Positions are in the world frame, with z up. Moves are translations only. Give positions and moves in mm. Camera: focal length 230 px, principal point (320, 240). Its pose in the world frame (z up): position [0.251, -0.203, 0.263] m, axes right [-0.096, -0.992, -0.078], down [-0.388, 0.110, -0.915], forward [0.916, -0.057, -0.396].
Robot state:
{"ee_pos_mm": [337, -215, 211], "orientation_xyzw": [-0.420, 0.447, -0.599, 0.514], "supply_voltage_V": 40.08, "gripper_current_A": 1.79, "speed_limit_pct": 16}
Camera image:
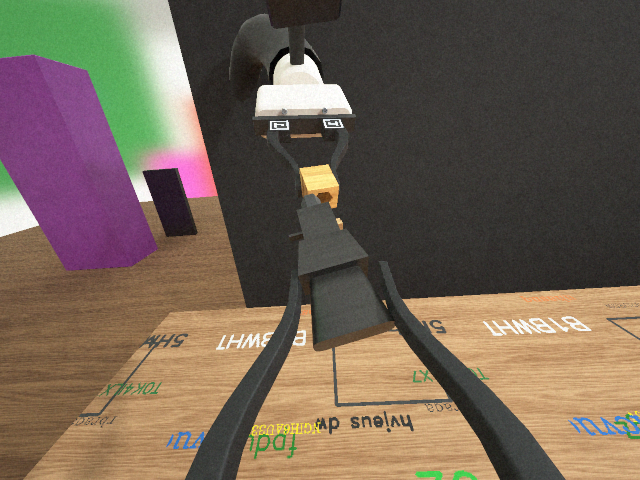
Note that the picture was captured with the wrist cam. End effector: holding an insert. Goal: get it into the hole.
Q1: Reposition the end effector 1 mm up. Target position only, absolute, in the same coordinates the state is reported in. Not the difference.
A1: [337, -215, 212]
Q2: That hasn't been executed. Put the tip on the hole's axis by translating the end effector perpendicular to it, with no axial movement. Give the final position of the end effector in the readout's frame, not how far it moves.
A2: [340, -224, 208]
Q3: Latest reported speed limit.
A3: 16%
